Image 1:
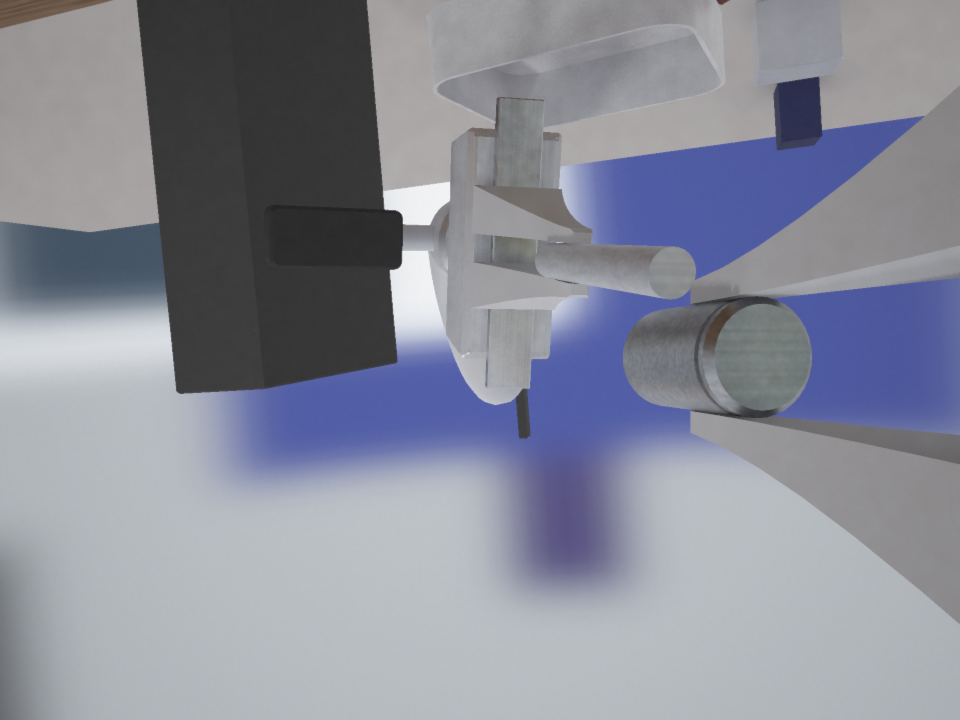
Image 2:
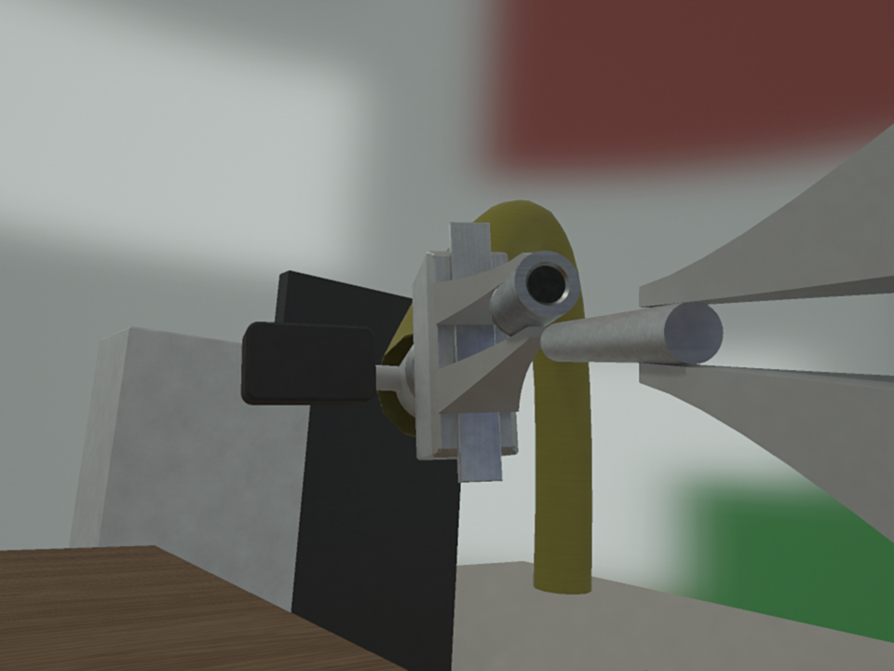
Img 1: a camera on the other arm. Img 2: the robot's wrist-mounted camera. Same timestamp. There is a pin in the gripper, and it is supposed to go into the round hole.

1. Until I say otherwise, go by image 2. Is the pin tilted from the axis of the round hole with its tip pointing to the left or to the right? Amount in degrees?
Right, 1.4°

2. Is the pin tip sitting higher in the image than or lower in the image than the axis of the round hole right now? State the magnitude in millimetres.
Lower, 17.6 mm

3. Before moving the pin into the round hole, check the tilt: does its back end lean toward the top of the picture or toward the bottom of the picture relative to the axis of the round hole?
Down

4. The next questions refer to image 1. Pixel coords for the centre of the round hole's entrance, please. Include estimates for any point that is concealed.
(668, 357)

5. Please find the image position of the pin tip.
(672, 273)

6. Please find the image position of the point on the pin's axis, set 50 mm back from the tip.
(582, 263)

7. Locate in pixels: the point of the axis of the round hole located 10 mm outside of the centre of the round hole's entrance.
(646, 357)

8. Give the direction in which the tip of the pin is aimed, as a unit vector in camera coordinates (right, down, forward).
[0.24, 0.17, -0.96]

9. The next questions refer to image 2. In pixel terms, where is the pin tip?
(559, 342)

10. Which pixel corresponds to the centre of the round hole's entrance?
(547, 283)

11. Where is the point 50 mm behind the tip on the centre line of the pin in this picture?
(632, 337)

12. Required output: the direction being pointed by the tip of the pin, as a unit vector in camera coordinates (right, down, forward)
[-0.14, 0.03, 0.99]

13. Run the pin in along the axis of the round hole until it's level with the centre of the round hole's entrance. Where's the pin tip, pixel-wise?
(557, 343)

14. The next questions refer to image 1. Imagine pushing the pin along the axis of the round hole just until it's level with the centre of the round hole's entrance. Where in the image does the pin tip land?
(675, 272)
